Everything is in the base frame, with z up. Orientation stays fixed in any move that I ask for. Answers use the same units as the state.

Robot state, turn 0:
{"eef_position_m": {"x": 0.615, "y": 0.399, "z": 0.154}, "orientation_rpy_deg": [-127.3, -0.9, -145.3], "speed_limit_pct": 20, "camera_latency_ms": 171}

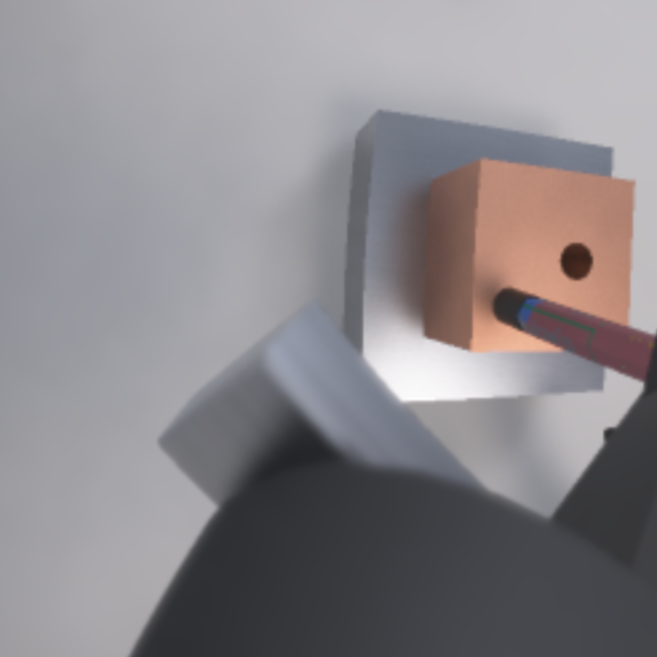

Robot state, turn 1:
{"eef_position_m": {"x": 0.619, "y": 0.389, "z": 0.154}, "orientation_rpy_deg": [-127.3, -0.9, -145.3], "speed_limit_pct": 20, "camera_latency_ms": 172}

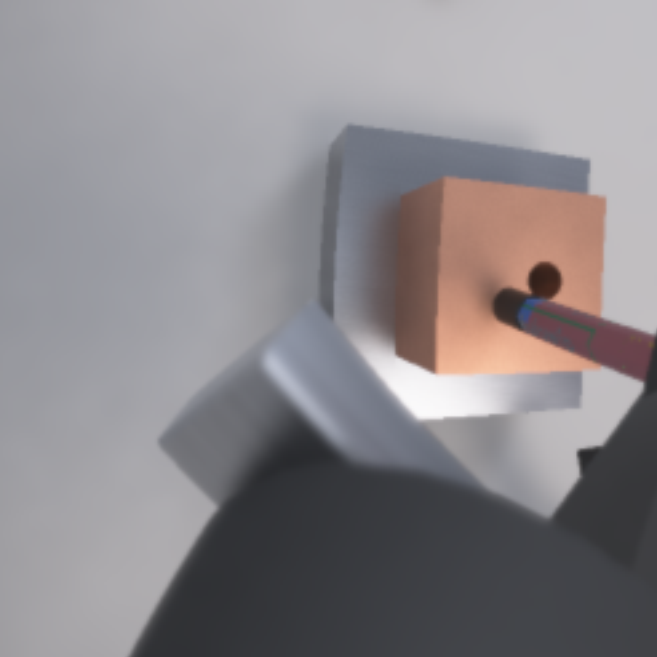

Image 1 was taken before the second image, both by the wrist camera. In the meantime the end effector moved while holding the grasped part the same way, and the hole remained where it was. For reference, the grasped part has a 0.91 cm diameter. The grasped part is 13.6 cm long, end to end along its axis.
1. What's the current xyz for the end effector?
{"x": 0.619, "y": 0.389, "z": 0.154}
